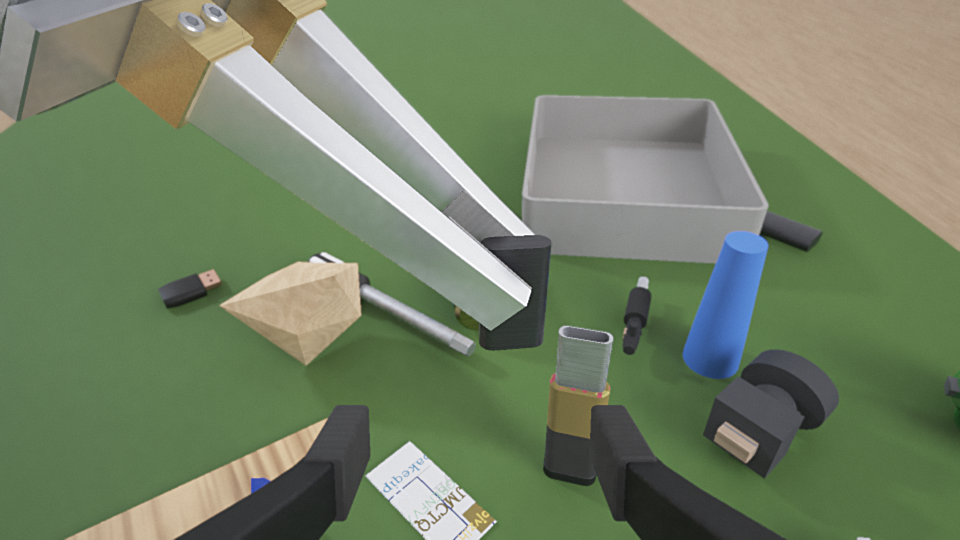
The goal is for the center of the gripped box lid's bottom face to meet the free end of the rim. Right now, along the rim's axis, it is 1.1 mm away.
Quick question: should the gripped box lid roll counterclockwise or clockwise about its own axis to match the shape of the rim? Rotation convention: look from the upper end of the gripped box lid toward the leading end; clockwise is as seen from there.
Clockwise
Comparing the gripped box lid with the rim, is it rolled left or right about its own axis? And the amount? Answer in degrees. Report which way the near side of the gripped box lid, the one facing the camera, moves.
24° right
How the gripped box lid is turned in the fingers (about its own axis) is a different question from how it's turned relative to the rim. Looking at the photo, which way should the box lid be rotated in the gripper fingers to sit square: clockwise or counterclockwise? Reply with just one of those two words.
clockwise
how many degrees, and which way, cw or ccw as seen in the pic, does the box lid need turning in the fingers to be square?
24° cw
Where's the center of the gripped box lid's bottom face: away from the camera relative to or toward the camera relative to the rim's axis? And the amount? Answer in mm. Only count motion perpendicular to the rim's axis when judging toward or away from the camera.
7.0 mm toward
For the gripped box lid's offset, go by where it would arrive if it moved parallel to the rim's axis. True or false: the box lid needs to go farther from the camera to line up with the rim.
True
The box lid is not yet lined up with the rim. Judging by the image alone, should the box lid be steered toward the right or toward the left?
Toward the right
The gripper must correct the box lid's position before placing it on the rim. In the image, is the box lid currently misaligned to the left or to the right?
To the left
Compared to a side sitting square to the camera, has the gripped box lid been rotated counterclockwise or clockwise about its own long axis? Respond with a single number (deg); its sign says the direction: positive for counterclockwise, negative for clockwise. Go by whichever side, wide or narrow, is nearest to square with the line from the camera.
13
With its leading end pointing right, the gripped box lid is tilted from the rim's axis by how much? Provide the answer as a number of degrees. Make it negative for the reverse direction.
-1
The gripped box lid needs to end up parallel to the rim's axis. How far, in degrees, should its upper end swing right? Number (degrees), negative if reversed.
-1
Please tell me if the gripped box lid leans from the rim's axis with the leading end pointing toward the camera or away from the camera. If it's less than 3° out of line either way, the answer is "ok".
Toward
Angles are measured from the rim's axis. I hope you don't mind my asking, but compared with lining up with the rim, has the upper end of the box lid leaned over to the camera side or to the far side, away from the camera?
Far side
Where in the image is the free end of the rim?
[585, 334]
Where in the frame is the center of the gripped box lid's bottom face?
[511, 341]
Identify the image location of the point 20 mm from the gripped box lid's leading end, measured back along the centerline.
[513, 286]
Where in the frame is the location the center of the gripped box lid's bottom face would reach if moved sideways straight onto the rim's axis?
[586, 332]
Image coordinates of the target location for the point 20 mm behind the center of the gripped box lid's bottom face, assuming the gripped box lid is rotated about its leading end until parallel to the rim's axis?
[511, 292]
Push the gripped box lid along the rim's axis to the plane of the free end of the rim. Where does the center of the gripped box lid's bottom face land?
[511, 344]
